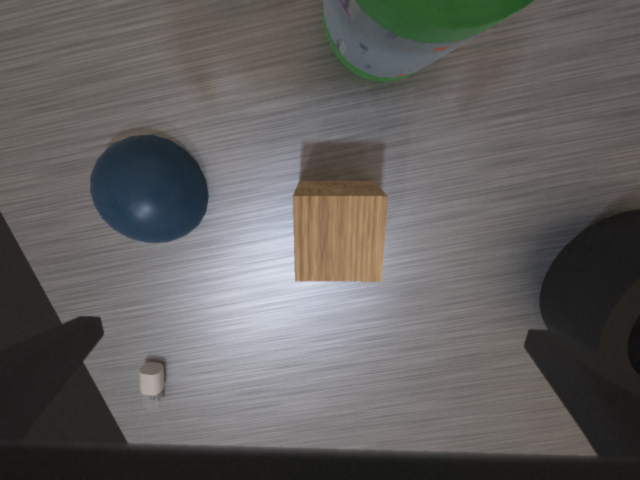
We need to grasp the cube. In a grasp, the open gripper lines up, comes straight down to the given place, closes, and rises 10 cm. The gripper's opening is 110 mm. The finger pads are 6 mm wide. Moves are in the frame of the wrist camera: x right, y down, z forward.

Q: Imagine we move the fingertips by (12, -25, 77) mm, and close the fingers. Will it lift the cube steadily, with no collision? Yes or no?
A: Yes

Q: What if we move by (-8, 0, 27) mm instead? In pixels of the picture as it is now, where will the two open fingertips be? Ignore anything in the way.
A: (134, 303) and (452, 313)

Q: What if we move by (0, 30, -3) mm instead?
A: (93, 449) and (534, 461)

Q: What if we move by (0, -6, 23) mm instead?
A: (149, 287) and (479, 297)

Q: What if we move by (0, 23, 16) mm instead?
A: (138, 384) and (491, 394)
